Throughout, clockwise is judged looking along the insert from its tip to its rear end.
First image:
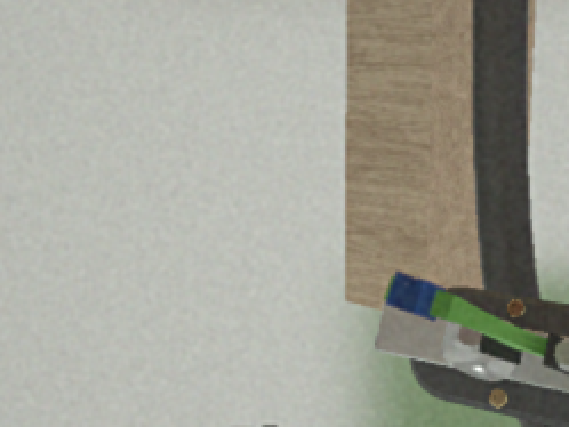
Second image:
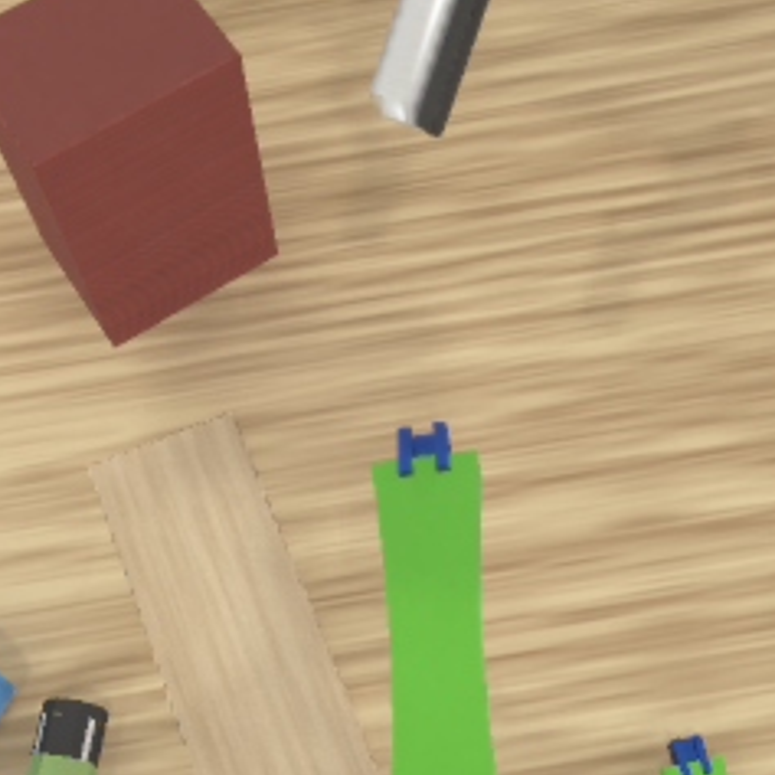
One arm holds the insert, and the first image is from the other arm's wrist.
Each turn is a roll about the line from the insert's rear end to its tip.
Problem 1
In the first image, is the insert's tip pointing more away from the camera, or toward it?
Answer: Toward
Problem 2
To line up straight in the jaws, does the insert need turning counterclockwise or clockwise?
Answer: Counterclockwise
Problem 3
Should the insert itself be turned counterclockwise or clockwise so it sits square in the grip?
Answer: Counterclockwise
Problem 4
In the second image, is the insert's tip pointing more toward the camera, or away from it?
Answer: Away
